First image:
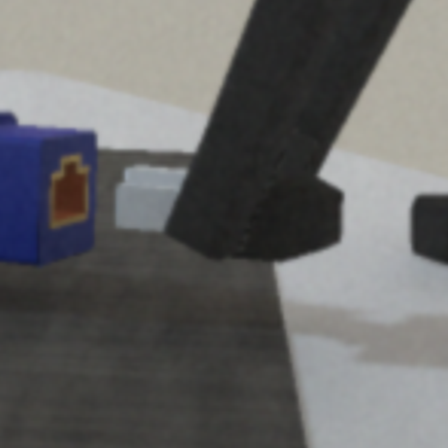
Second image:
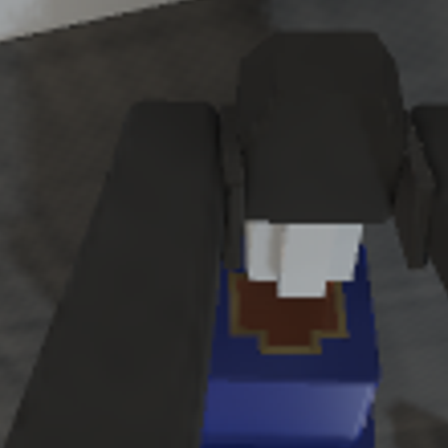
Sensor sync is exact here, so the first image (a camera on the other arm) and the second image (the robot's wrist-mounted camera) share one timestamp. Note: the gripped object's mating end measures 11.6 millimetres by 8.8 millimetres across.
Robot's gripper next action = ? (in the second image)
It's lined up and straight, so guide it straight in.
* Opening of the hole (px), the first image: (69, 196)
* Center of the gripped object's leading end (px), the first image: (129, 201)
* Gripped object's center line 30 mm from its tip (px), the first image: (312, 217)
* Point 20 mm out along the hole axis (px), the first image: (184, 207)
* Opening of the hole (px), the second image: (287, 304)
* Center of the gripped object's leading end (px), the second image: (297, 256)
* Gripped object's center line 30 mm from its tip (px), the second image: (324, 84)
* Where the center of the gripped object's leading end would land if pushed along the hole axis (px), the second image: (286, 305)
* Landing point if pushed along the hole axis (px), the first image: (69, 196)
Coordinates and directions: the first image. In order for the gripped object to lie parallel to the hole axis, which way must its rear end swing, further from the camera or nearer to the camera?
Nearer
